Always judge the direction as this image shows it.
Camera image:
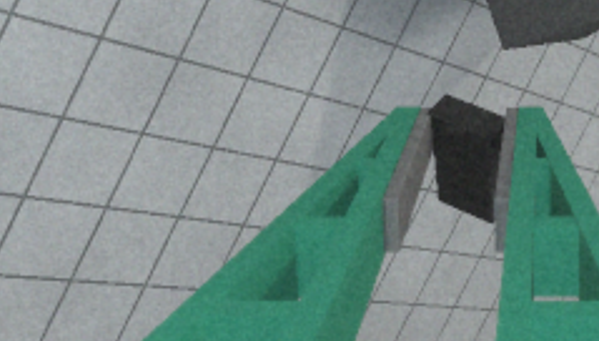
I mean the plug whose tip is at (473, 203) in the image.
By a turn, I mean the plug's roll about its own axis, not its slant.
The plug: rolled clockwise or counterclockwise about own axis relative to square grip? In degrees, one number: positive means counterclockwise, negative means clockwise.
-30
